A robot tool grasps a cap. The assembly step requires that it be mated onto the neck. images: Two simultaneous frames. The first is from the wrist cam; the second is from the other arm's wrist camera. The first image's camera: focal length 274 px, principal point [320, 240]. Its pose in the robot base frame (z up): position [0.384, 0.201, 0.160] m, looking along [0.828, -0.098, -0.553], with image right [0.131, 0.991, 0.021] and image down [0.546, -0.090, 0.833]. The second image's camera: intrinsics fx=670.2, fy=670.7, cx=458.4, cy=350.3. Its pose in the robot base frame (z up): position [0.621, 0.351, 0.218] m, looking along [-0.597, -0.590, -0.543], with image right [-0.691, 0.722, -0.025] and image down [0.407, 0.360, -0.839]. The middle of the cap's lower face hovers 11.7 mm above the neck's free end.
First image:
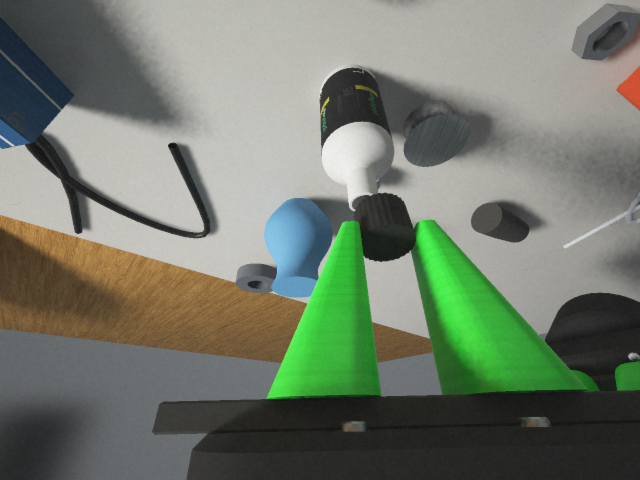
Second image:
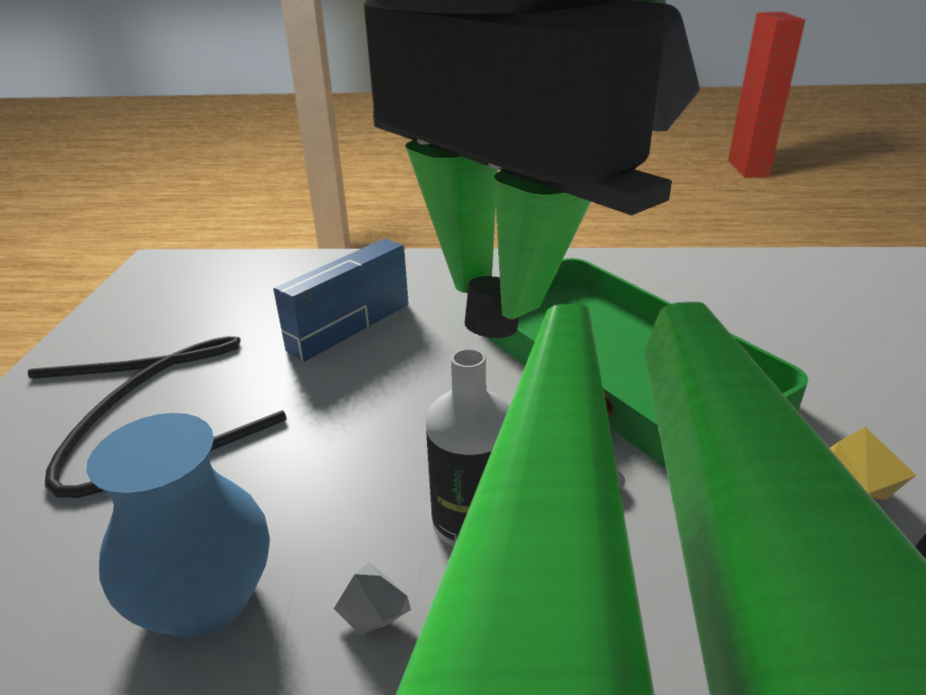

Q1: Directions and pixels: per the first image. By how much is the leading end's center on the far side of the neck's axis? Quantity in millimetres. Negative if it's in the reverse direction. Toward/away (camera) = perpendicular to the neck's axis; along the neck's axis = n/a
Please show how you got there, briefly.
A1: The first image: leading end at [379, 213], neck at [364, 203]
The second image: leading end at [490, 326], neck at [468, 357]
Let g be the gap along the axis, d the offset away from the first image's camera, and s the offset to the right in the first image
s ≈ 5.2 mm
In the first image it looks 4.4 mm out along the axis: 0.76 g + 0.65 d - 0.02 s = 4.4
In the second image it looks 11.1 mm out along the axis: 0.83 g - 0.44 d - 0.33 s = 11.1
Solving: g = 11.8 mm, d = -6.9 mm
Final answer: -6.9
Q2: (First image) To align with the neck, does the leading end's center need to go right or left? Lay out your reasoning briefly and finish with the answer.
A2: Leading end at [379, 213], neck at [364, 203]
Gap along the axis ≈ 11.7 mm
Pushed straight on, it lands at [375, 190]
Its miss has a component of 13.0 px right
Scale that way ≈ 2.5 px/mm
Offset = 13.0 / 2.5 = 5.2 mm
Final answer: left
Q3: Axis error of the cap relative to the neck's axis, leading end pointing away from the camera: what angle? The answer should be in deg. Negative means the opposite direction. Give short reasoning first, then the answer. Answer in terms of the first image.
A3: Leading end at [379, 213]
10 mm back along its center line: [384, 232]
If it were straight, that would be at [383, 235]
The difference has a component of 2.3 px towards the camera
At about 1.58 px/mm, that's 2.3 / 1.58 = 1.5 mm
Its tail end leans asin(1.5 / 10) = 9° that way, so its leading end points away from the camera
Final answer: 9
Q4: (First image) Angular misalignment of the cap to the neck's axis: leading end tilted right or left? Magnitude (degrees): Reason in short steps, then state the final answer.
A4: Leading end at [379, 213]
10 mm back along its center line: [384, 232]
If it were straight, that would be at [383, 235]
The difference has a component of 1.1 px right
At about 2.93 px/mm, that's 1.1 / 2.93 = 0.4 mm
Its tail end leans asin(0.4 / 10) = 2° that way, so its leading end points left
Final answer: left, 2 degrees
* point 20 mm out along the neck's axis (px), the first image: [370, 243]
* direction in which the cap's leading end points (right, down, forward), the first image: [-0.02, -0.74, 0.67]
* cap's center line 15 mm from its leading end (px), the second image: [495, 287]
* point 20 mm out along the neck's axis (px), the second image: [467, 309]
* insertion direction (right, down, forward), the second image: [0.02, 0.84, 0.54]
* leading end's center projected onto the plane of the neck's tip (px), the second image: [490, 353]
